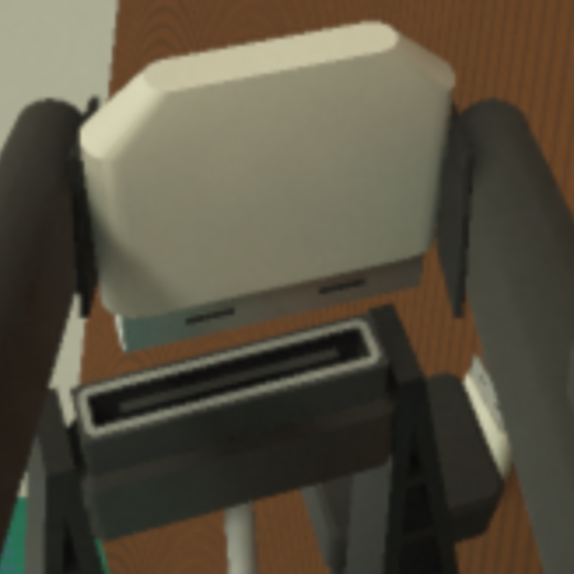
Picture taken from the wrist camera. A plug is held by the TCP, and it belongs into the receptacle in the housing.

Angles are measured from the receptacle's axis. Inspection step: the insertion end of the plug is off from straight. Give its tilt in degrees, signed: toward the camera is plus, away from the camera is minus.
5°
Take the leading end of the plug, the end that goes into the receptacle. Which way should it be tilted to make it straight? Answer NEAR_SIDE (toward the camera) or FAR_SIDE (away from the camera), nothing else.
FAR_SIDE
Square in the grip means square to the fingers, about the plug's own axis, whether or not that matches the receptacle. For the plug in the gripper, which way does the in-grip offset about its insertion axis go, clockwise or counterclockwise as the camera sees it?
counterclockwise
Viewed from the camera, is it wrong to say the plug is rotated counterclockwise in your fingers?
No
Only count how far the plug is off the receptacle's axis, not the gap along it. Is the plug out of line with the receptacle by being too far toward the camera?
Yes
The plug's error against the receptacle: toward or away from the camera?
Toward
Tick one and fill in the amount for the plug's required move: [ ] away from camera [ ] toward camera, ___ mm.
Away from camera, 1.9 mm
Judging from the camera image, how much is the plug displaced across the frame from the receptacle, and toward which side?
5.2 mm toward the right
